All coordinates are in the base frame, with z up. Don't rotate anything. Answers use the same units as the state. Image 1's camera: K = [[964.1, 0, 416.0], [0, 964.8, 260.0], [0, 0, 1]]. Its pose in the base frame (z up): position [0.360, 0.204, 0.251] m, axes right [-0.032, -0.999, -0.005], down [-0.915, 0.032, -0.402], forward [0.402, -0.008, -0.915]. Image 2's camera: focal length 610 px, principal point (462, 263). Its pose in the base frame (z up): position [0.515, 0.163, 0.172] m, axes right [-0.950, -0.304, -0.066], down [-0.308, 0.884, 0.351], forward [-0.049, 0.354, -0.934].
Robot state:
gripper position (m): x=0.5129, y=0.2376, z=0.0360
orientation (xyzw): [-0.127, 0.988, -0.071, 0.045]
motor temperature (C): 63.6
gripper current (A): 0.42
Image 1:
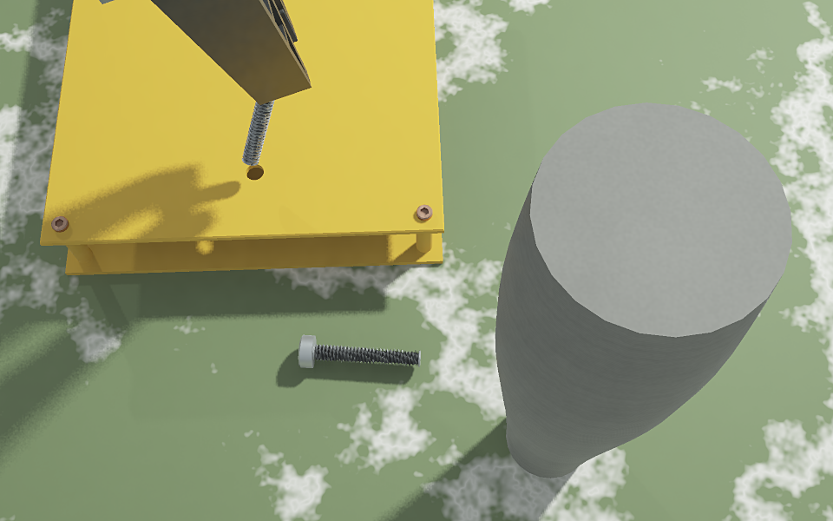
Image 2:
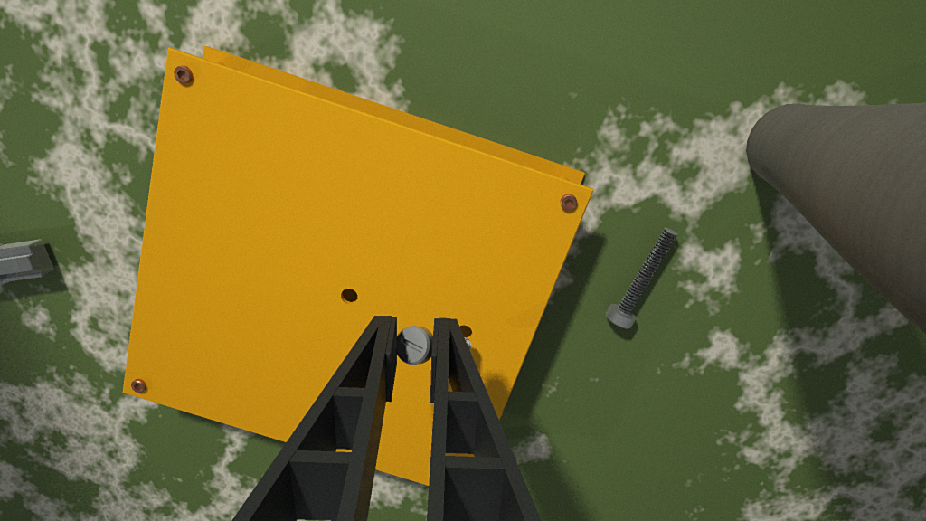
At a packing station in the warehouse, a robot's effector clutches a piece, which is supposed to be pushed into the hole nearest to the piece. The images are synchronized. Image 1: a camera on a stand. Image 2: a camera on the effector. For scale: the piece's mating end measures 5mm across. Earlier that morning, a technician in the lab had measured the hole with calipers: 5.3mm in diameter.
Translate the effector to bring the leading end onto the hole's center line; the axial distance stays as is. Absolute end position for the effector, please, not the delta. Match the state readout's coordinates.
x=0.5135, y=0.2375, z=0.0360
